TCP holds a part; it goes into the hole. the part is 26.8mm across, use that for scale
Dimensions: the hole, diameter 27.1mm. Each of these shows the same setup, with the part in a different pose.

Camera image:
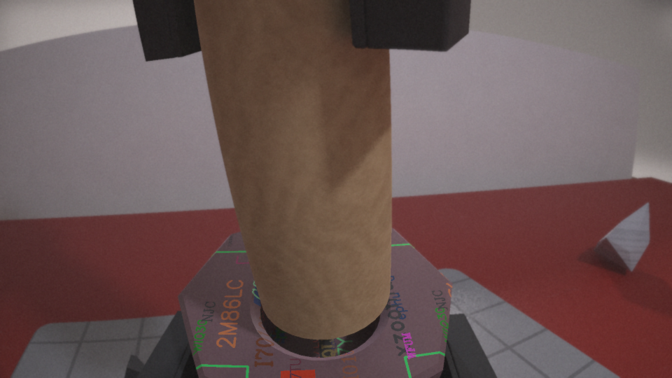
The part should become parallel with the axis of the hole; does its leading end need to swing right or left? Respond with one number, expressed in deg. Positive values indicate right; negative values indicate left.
-5
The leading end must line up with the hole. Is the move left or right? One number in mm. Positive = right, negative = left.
-1.2
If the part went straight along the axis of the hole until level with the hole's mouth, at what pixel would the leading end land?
(325, 307)
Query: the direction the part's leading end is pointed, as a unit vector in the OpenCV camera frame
[0.07, 0.86, 0.50]

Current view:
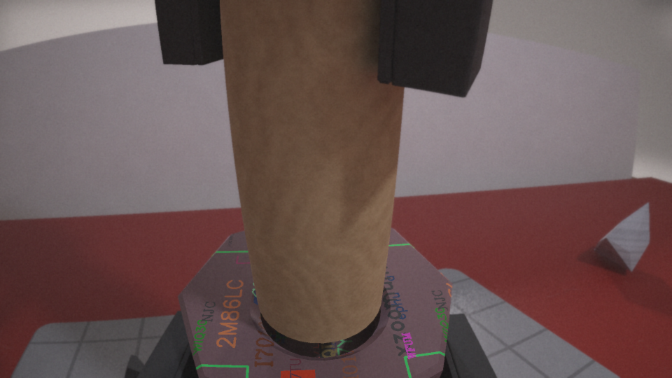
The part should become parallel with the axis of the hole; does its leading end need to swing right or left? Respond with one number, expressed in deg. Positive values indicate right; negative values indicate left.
0
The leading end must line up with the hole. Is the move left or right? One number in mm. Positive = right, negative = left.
0.1
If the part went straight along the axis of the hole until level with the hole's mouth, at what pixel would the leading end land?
(319, 301)
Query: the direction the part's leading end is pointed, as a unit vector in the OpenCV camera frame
[-0.01, 0.86, 0.51]

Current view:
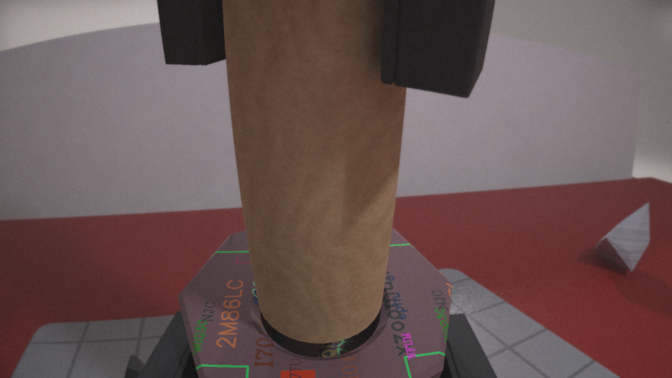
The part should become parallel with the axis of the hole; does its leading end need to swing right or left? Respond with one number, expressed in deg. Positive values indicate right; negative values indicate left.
0
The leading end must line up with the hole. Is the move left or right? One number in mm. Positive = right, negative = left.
0.0
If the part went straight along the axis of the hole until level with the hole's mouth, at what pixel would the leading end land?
(320, 301)
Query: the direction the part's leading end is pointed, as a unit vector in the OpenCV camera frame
[-0.01, 0.86, 0.51]

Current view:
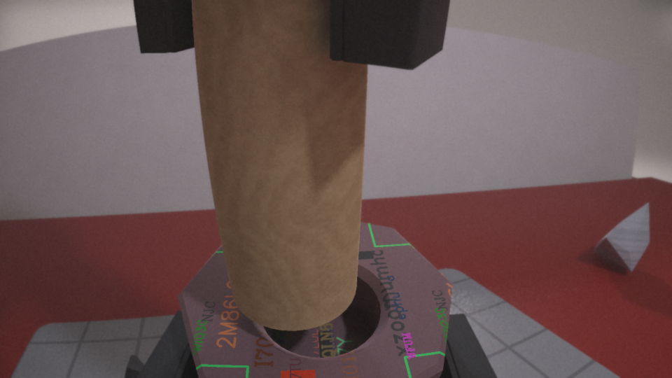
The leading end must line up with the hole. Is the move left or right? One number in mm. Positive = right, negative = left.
5.5
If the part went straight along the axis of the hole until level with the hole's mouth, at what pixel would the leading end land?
(295, 298)
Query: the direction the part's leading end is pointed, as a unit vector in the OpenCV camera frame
[-0.01, 0.88, 0.48]

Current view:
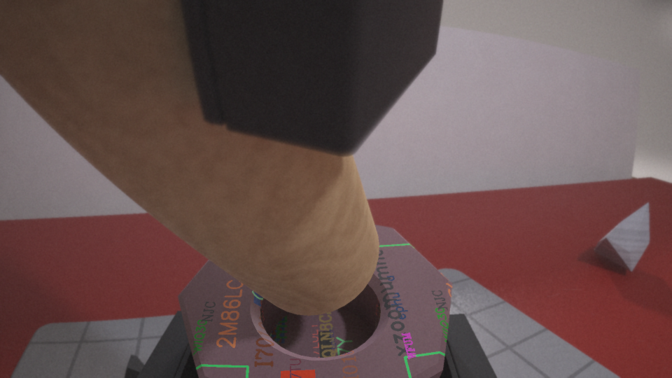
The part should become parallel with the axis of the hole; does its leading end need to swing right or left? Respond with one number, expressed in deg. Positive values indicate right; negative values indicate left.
-15
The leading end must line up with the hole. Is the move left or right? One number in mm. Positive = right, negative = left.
0.7
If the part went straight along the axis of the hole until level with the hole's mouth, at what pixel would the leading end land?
(316, 292)
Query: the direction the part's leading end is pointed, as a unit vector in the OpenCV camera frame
[0.23, 0.52, 0.82]

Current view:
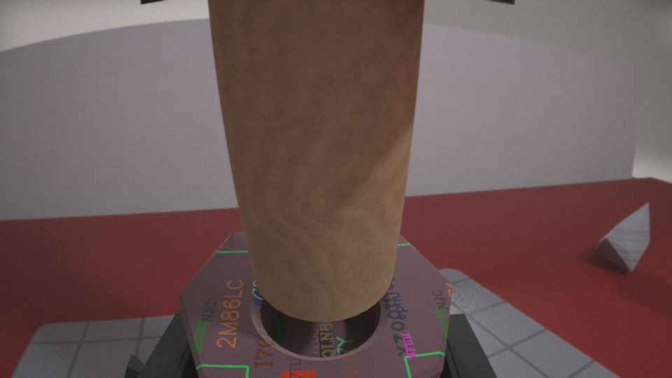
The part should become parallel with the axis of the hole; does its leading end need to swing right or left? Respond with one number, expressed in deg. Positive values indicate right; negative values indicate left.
-1
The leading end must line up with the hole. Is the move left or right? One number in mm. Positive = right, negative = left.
-0.8
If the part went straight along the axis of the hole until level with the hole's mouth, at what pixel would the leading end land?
(323, 310)
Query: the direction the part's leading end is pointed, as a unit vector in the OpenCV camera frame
[0.00, 0.81, 0.58]

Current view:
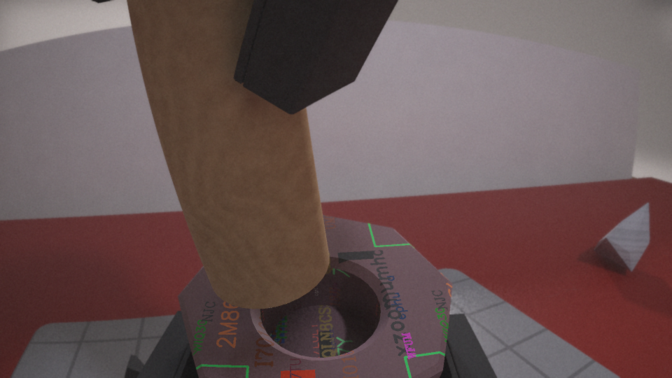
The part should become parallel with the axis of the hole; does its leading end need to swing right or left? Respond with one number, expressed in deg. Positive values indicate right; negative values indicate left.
-7
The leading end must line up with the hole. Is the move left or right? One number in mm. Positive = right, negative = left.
10.4
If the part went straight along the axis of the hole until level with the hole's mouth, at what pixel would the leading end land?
(272, 287)
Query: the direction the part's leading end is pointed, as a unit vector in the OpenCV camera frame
[0.11, 0.87, 0.47]

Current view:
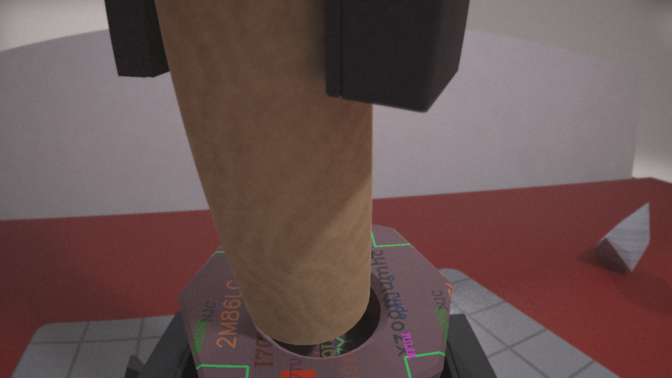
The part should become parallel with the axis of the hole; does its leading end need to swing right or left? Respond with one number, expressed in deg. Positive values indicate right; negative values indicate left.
-4
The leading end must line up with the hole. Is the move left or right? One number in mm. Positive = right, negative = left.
2.6
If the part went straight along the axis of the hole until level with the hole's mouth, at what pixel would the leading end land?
(308, 301)
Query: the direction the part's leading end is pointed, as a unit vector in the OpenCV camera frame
[0.05, 0.79, 0.61]
